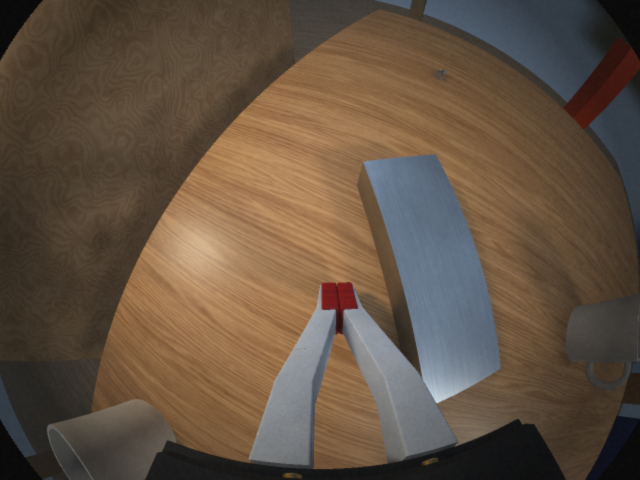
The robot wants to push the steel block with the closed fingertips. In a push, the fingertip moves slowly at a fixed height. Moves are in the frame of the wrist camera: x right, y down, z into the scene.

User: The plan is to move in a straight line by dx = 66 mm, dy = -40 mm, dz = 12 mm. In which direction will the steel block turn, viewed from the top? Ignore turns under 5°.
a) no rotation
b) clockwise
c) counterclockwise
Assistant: b

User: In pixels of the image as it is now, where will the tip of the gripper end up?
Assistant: (421, 235)

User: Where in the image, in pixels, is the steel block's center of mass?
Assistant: (432, 272)

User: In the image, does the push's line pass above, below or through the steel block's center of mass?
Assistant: Above it

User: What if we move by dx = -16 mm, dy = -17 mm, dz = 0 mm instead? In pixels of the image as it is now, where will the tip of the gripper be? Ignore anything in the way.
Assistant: (312, 270)

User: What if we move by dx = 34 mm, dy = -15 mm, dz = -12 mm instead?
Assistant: (391, 275)
